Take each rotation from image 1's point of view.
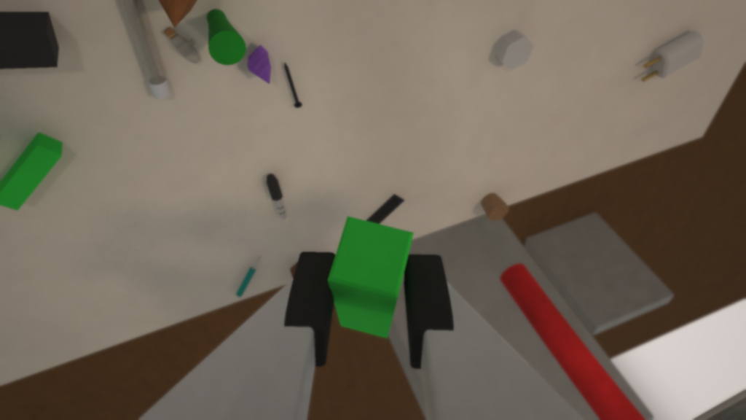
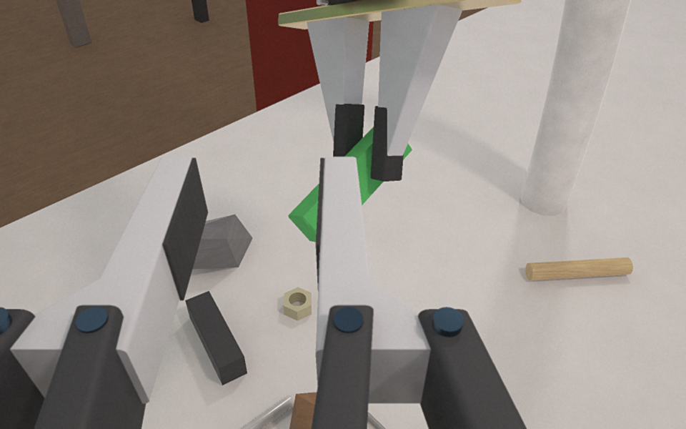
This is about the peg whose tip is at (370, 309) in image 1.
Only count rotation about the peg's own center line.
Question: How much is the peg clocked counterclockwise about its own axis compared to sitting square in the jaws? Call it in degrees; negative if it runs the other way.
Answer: -14
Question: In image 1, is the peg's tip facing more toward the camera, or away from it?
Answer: Away
